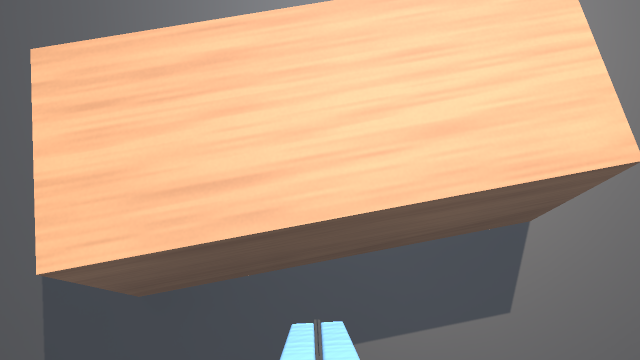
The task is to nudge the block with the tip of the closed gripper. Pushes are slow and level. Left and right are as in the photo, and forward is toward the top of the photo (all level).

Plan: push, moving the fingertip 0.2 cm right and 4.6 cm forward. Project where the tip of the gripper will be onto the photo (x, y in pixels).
(325, 167)

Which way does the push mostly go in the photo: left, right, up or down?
up

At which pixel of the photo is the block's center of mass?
(324, 150)

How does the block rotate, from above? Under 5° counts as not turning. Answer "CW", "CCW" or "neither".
neither

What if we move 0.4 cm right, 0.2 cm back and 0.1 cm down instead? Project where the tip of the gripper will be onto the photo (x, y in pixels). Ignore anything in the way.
(332, 353)

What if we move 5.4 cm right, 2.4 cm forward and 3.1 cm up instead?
(586, 218)

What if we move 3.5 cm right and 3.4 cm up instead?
(511, 347)

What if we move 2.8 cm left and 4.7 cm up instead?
(140, 349)
